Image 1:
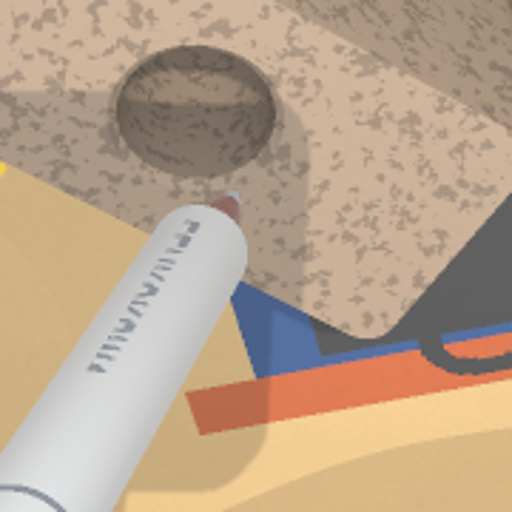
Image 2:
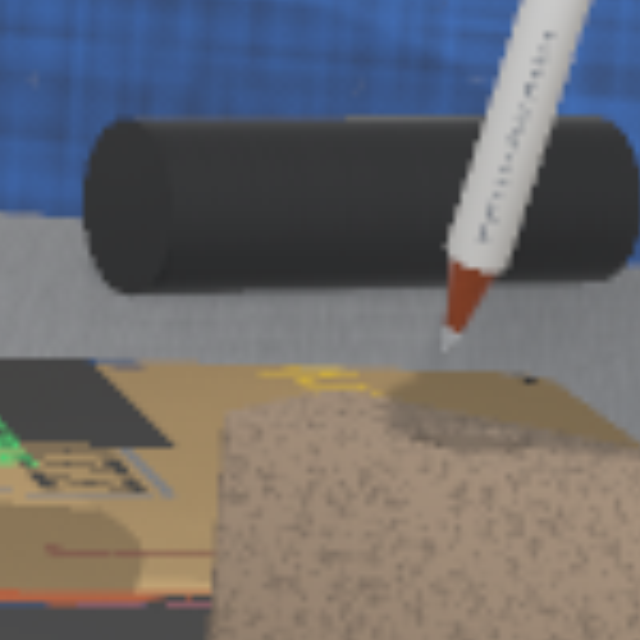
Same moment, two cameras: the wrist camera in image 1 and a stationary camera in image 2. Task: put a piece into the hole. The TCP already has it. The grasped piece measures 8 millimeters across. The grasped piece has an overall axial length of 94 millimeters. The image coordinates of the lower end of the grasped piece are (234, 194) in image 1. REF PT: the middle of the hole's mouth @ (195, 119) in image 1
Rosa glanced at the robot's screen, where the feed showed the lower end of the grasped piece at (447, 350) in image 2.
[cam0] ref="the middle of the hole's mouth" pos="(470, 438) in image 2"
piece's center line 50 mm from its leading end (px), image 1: (81, 442)
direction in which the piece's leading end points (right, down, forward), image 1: [0.17, -0.30, 0.94]
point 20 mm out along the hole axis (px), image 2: (482, 282)
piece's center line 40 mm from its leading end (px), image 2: (534, 71)
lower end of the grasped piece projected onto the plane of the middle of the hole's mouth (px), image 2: (440, 436)
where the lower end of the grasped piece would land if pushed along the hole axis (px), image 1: (236, 122)
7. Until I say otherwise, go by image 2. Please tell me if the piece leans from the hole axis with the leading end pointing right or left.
left
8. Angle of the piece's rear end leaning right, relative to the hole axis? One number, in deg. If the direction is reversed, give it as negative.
11
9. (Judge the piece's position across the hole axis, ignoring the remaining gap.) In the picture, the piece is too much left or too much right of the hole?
Too much left
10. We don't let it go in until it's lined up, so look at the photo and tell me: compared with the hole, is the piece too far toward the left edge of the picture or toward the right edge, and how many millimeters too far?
Toward the left edge, 3.7 mm
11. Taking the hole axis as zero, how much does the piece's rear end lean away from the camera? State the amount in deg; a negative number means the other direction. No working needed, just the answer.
-17
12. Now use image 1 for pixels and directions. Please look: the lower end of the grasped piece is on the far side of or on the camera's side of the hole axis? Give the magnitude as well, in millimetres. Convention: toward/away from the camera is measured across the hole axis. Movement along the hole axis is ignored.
far side, 0.1 mm
